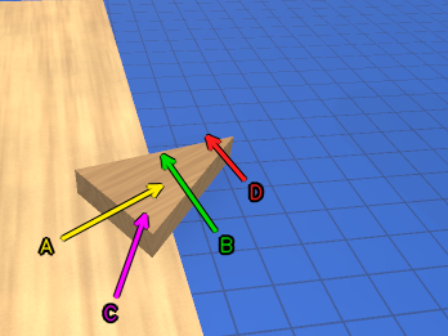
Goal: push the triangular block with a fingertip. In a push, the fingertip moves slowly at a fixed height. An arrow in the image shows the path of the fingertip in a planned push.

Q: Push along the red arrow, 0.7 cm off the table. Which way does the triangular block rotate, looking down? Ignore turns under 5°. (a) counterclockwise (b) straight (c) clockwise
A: a
